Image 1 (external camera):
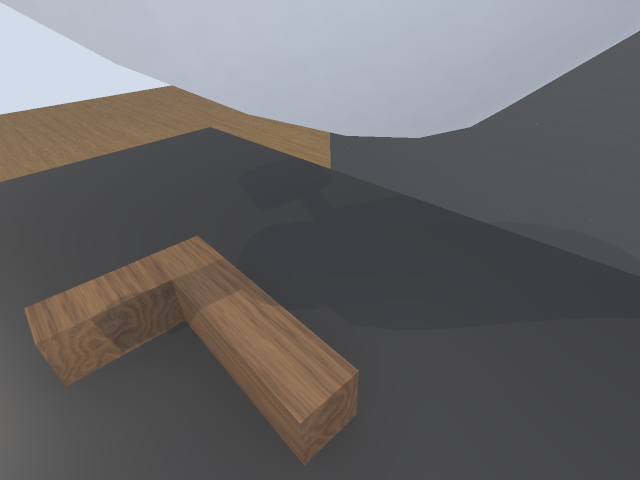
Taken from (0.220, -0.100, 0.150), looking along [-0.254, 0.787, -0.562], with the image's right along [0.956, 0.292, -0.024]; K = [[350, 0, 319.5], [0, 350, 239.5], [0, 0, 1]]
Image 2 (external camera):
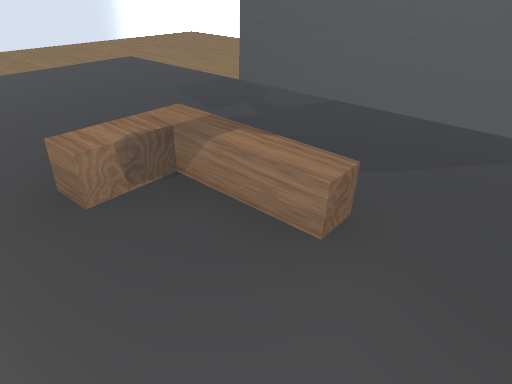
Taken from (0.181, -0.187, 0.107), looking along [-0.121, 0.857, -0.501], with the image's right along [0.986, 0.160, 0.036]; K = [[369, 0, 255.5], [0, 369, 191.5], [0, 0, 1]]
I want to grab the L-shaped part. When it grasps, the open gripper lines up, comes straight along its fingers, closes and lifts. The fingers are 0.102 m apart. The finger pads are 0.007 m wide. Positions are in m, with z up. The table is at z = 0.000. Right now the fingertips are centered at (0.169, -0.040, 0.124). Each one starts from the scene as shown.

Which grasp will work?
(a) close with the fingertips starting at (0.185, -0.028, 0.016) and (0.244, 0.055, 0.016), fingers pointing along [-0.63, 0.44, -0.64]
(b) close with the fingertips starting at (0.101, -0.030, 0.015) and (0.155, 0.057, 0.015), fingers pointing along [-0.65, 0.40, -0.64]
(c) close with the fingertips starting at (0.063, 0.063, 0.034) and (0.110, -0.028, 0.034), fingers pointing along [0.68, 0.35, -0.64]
(b)

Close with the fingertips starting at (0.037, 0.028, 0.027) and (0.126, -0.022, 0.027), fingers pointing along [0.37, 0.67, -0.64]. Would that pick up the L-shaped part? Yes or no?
Yes

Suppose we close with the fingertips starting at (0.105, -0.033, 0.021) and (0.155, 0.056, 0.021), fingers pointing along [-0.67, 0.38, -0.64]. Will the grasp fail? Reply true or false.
false

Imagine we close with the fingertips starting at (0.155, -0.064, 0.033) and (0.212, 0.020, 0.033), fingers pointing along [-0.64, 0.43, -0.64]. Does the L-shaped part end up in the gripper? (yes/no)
no

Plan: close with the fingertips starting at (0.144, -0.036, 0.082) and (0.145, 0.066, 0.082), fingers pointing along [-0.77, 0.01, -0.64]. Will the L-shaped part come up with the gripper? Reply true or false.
false

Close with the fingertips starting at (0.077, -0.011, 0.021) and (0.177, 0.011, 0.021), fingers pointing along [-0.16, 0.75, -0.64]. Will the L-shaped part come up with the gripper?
No
